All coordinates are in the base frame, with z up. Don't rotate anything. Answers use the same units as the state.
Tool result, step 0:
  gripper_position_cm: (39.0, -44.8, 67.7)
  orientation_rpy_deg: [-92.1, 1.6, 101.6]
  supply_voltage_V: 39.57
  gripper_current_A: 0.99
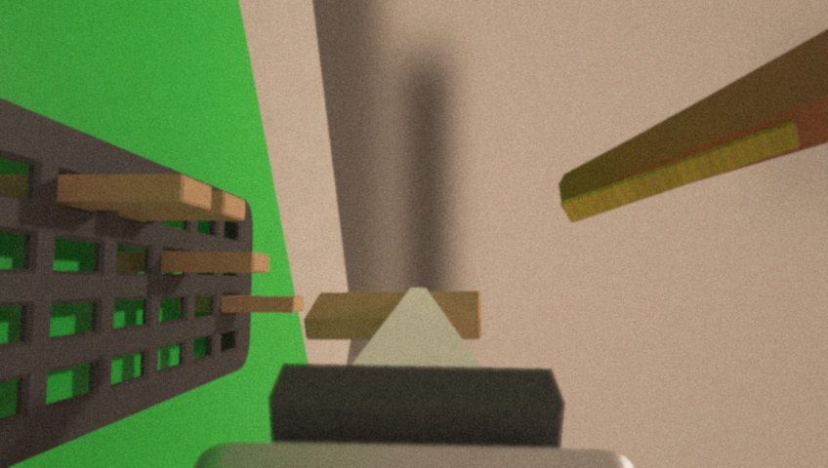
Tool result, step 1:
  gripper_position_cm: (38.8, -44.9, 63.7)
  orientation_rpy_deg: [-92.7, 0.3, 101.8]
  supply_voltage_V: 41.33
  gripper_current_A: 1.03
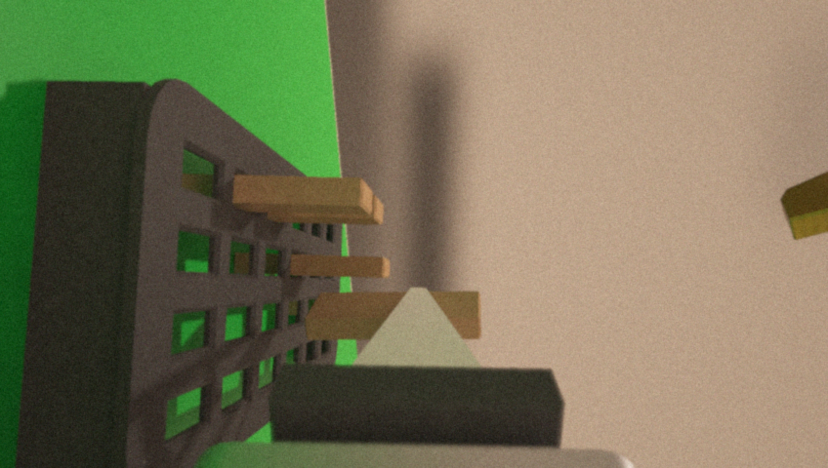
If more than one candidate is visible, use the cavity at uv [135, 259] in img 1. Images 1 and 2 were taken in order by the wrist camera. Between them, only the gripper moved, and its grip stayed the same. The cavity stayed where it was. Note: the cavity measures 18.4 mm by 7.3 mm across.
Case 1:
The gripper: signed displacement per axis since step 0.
(-0.2, -0.1, -4.0)
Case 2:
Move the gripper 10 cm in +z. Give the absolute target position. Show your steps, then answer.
Now at (38.8, -44.9, 63.7)
Move by (0.0, 0.0, 10.0)
x: 38.8 + 0.0 = 38.8
y: -44.9 + 0.0 = -44.9
z: 63.7 + 10.0 = 73.7
Final answer: (38.8, -44.9, 73.7)
